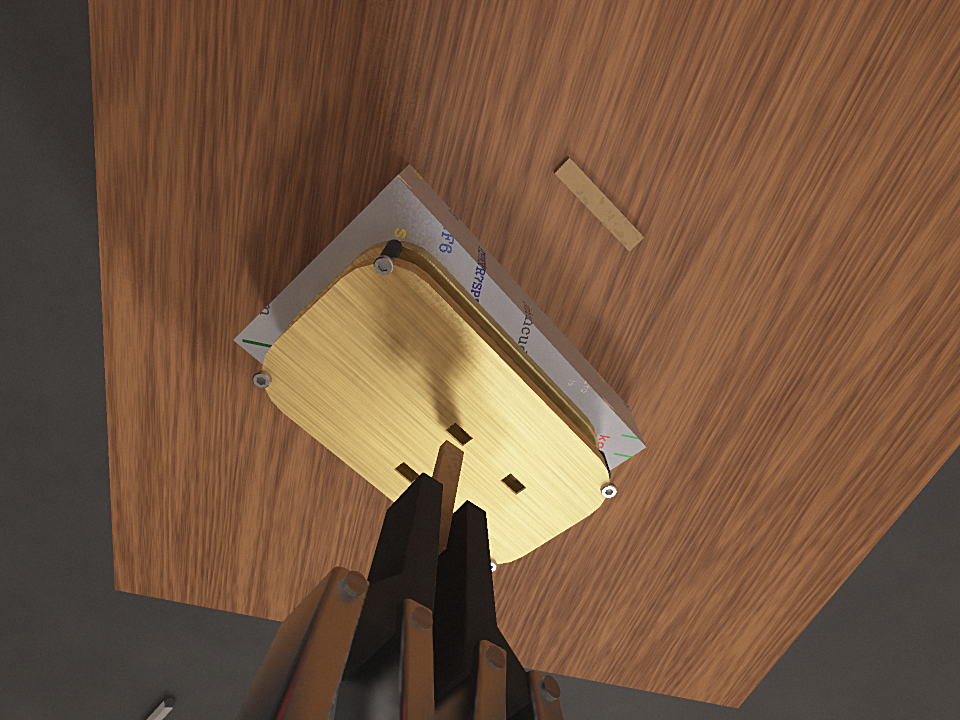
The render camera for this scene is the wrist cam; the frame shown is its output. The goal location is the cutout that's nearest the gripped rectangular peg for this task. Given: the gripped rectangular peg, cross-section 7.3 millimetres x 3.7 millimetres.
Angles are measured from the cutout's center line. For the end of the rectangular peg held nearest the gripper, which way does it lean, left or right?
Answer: left
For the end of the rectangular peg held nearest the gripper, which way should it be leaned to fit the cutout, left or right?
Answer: right
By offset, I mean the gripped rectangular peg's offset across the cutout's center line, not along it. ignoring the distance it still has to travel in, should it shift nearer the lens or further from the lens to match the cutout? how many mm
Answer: nearer the lens, 1.8 mm
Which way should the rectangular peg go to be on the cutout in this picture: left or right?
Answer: right
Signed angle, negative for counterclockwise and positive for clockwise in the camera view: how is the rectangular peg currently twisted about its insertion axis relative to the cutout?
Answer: -9°
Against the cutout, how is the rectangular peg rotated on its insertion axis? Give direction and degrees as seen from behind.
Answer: Anticlockwise 9°
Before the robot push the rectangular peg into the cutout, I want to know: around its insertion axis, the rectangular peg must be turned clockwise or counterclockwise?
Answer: Clockwise
